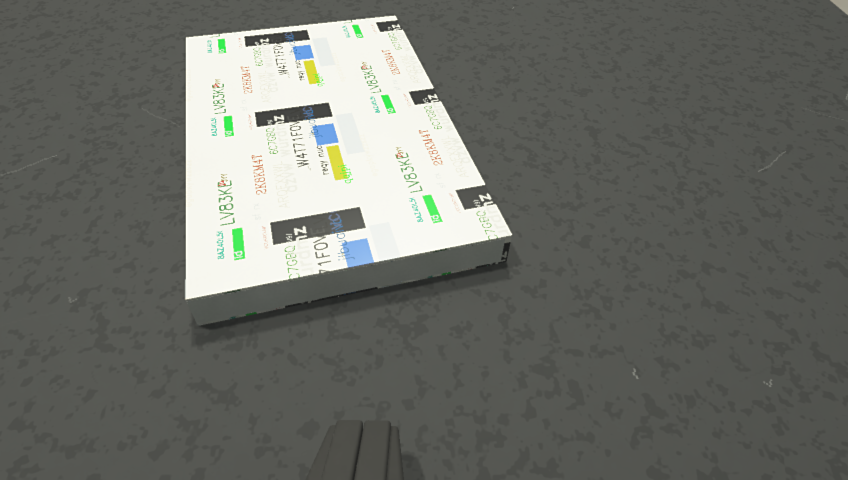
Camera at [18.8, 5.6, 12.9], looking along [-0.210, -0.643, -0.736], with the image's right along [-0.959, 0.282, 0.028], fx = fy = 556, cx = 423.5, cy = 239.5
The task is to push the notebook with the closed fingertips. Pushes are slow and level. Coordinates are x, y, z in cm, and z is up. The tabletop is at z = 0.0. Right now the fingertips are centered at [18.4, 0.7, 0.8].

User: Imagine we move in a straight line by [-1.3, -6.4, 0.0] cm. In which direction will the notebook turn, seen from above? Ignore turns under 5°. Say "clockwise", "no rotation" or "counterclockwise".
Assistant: no rotation

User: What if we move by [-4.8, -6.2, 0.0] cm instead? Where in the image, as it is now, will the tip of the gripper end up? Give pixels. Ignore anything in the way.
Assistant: [472, 216]

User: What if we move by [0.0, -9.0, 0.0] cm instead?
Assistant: [305, 184]

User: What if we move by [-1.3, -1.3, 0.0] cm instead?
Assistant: [403, 383]

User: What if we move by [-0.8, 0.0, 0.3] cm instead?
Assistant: [399, 434]

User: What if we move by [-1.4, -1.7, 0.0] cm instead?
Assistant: [406, 369]

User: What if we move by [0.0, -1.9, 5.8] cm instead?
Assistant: [321, 202]
